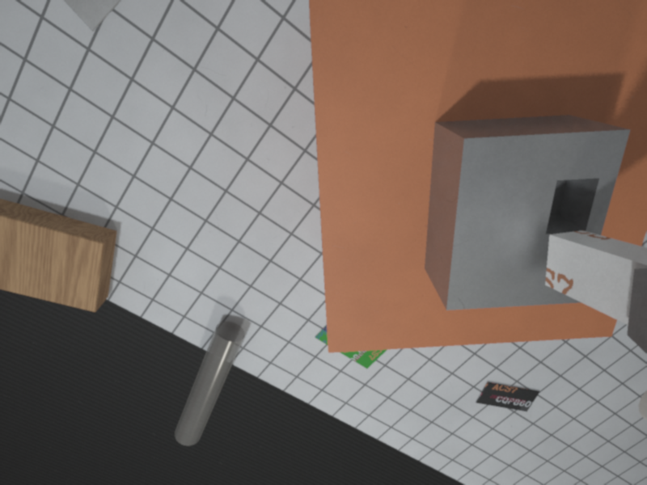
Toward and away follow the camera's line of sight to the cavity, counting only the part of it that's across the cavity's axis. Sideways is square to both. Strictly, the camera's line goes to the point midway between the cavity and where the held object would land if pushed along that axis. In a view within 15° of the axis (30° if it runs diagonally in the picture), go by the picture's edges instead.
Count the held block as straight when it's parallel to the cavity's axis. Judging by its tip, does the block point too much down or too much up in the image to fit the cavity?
down

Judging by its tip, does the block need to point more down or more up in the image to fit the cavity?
up

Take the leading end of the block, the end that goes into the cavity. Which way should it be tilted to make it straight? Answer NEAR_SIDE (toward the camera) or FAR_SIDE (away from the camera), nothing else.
FAR_SIDE

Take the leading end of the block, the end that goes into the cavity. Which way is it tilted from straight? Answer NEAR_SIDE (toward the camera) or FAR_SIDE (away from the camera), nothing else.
NEAR_SIDE

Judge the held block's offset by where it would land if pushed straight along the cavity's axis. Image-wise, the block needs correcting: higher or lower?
Higher

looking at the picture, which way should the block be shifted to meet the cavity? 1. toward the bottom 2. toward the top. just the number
2

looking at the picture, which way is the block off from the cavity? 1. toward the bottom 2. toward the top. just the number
1
